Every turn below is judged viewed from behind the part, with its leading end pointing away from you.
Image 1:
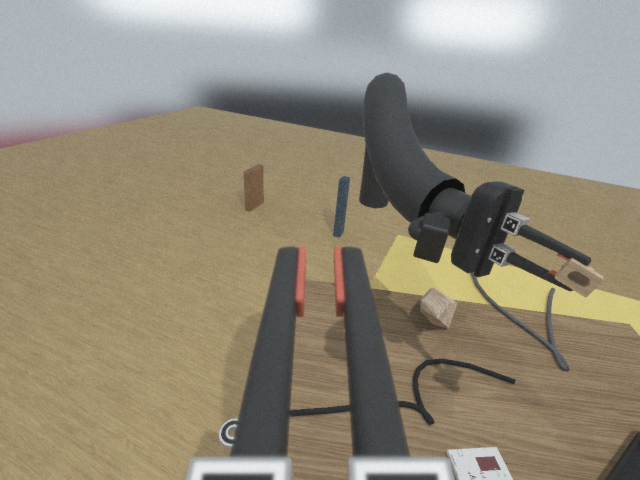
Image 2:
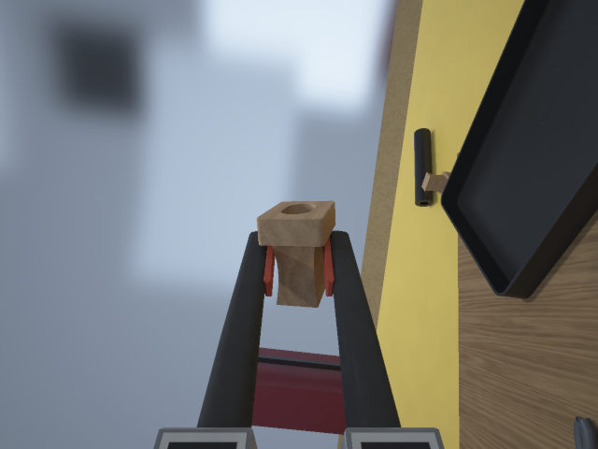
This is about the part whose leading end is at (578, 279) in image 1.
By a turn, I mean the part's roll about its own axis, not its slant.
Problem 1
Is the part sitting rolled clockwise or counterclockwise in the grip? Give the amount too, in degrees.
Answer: counterclockwise, 14°
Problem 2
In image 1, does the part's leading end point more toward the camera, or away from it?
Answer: toward
